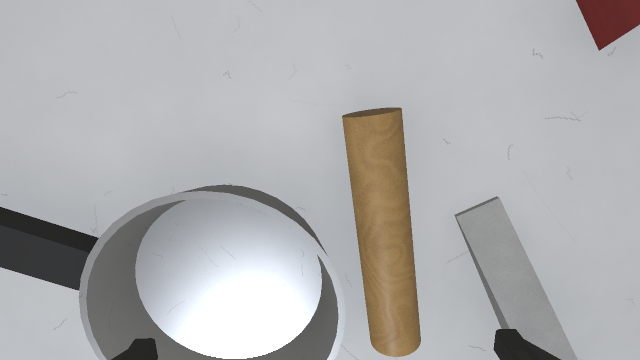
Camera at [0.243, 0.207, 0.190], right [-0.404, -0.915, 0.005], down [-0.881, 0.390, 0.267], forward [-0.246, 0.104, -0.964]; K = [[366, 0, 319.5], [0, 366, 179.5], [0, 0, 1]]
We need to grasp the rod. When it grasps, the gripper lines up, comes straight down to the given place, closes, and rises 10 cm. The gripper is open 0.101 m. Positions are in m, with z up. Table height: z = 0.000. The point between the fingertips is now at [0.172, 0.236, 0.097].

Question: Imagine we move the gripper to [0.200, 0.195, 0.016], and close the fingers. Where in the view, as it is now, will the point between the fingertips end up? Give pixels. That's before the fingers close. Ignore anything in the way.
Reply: [376, 153]

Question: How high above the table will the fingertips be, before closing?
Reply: 0.016 m

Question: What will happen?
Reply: It's held firmly, and lifts cleanly.
